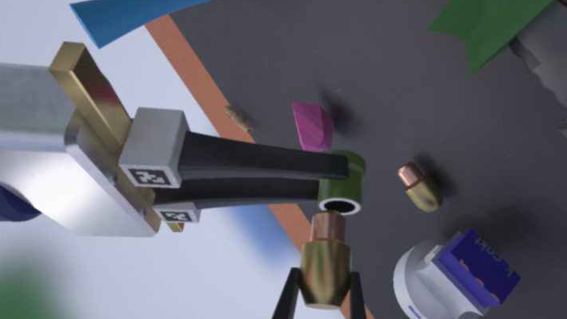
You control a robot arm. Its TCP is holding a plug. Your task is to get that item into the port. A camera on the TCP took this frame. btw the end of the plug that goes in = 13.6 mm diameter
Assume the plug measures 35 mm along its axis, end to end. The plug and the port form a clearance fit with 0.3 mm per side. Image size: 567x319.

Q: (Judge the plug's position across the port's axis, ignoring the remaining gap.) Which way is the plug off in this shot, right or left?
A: It's off to the left.

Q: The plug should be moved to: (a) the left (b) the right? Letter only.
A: b

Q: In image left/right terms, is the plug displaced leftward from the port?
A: Yes

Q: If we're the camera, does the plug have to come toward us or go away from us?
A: away from us

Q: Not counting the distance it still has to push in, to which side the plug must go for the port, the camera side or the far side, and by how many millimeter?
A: To the far side, 10.2 mm.
